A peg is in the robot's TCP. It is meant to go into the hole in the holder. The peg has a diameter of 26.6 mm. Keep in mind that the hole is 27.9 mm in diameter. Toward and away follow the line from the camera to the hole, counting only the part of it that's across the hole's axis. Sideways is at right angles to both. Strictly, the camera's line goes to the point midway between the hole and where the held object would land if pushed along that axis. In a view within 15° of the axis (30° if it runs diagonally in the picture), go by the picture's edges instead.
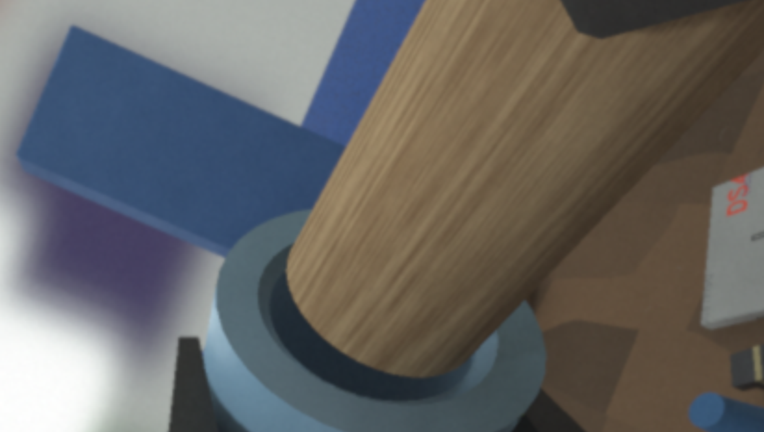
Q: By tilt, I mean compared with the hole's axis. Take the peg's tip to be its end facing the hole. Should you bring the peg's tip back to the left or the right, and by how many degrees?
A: The right, 10°
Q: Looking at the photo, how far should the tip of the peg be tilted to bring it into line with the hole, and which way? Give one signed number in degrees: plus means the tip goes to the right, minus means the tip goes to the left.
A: 10°
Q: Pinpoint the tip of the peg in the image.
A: (382, 293)
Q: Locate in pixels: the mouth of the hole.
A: (374, 309)
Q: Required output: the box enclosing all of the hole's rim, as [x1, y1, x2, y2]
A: [272, 241, 481, 391]
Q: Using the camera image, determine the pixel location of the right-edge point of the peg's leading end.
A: (477, 341)
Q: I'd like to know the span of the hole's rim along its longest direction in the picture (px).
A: 216
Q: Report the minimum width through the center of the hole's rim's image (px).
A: 140
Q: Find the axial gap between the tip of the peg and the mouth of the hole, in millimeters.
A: 3.1
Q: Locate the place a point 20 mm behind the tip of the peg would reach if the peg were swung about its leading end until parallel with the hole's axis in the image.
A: (429, 175)
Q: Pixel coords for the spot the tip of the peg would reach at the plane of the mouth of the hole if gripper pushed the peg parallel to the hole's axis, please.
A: (375, 309)
